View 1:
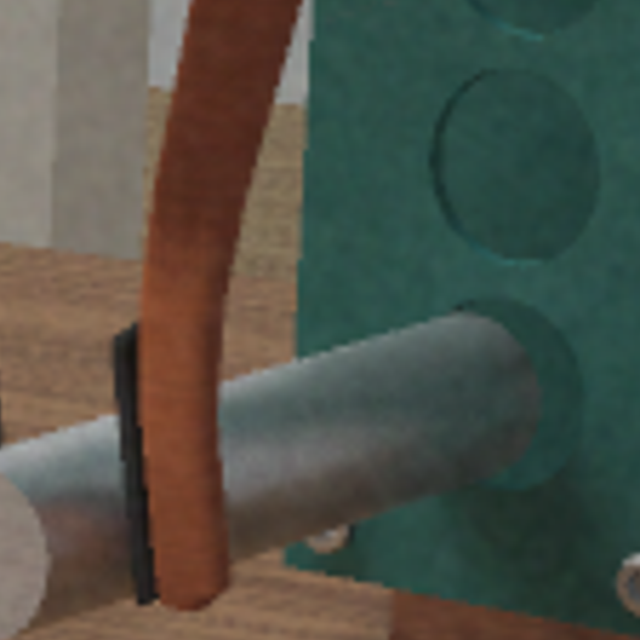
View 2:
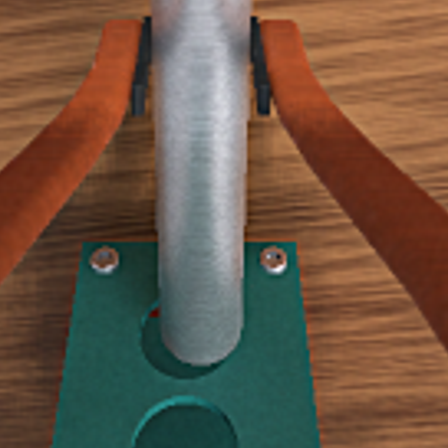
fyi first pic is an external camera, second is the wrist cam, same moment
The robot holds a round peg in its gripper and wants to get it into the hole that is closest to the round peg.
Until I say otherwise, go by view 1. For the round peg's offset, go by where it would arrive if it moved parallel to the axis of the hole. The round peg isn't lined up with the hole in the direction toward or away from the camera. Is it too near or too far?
Too far
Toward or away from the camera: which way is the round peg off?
Away from the camera
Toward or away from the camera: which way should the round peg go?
Toward the camera
